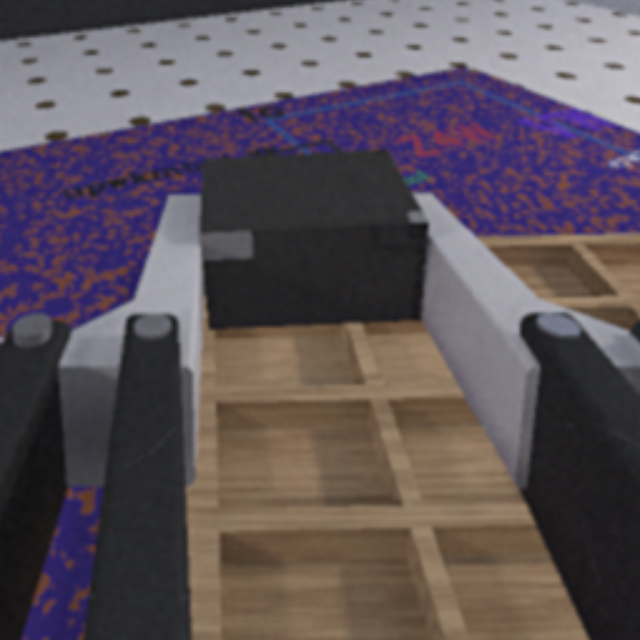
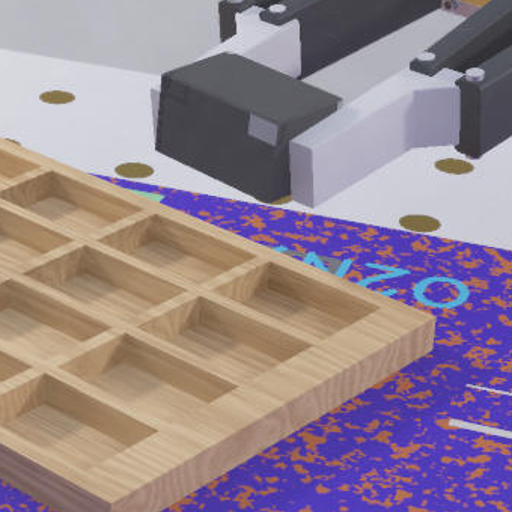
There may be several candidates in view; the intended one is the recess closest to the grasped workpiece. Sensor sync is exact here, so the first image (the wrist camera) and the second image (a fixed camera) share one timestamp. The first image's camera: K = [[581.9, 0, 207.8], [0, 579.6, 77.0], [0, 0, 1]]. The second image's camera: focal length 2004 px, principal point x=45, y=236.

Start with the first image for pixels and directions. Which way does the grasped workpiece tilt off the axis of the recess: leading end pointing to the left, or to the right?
right

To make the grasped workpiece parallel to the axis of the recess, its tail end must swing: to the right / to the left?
right
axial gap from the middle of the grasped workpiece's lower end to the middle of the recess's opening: 50.4 mm
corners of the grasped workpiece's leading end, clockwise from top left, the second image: x=158, y=152, x=219, y=128, x=329, y=177, x=267, y=204
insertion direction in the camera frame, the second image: [-0.01, 0.90, 0.44]
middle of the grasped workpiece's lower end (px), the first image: x=304, y=280
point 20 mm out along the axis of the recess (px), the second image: x=227, y=270
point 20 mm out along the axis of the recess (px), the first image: x=304, y=385
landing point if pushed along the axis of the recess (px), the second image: x=232, y=336
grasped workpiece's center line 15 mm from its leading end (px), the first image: x=303, y=218

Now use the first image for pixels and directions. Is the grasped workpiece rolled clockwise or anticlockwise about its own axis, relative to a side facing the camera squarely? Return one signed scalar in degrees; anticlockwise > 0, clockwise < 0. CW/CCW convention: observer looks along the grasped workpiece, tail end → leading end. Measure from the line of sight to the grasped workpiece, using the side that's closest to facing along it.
7
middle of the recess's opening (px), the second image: x=223, y=336
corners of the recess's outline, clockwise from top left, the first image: x=216, y=401, x=370, y=398, x=403, y=505, x=218, y=509
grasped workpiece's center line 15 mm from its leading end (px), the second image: x=249, y=111
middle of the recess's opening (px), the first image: x=301, y=449
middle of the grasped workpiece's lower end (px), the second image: x=243, y=164
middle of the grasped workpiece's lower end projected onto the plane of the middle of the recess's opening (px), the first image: x=296, y=456

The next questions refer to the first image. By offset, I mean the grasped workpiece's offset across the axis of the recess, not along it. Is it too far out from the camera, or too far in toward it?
Too far in toward the camera, 2.0 mm.

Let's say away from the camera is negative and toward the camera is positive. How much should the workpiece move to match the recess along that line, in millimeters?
-2.0 mm

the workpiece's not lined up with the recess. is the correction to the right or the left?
to the right

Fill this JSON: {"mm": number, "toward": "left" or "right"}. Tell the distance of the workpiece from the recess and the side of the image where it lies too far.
{"mm": 1.2, "toward": "left"}

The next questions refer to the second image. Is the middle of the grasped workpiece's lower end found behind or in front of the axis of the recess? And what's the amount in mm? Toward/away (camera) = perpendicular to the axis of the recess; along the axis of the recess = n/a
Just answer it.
0.4 mm behind
